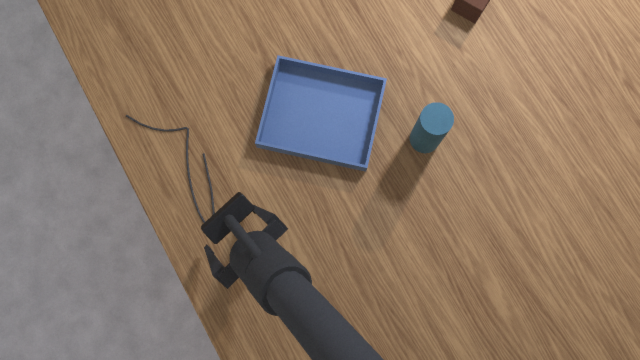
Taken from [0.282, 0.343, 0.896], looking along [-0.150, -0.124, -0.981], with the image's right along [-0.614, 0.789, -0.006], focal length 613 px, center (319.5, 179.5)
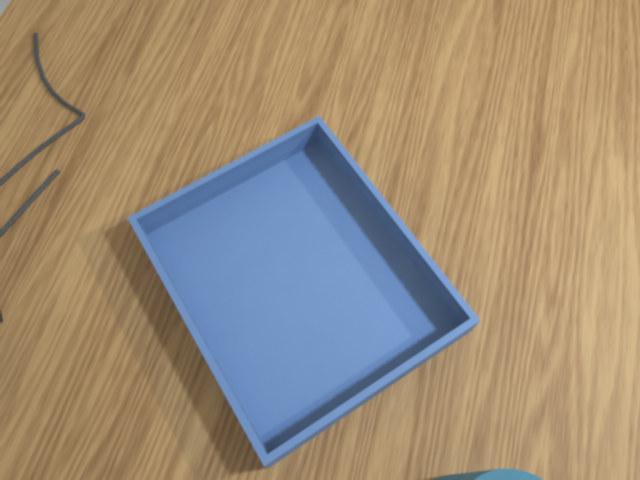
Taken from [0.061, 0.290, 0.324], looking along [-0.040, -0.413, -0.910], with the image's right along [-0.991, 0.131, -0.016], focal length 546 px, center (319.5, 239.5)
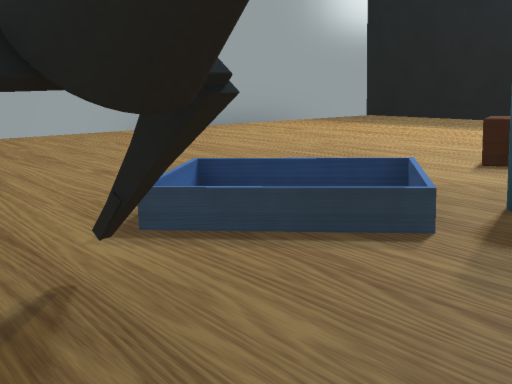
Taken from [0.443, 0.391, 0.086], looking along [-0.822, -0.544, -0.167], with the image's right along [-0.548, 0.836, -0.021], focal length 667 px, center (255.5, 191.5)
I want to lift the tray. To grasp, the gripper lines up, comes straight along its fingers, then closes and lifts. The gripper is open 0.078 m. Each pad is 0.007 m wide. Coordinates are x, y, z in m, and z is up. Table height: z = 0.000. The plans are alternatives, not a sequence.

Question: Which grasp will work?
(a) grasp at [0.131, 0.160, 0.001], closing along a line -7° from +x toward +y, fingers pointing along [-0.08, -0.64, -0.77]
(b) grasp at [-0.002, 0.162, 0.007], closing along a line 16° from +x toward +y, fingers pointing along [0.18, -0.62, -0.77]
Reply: (b)

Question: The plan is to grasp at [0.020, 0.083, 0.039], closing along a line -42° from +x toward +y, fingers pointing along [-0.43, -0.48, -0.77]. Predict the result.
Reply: The fingers miss it, and close on air.

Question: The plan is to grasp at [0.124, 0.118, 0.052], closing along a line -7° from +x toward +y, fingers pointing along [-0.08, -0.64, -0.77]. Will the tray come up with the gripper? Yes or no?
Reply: No

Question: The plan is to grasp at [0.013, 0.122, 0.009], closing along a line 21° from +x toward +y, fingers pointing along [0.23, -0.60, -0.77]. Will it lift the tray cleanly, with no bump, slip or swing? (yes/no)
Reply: yes

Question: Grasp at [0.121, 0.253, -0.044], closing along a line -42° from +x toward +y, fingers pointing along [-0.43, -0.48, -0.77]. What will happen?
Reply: A finger hits the table on the way in.
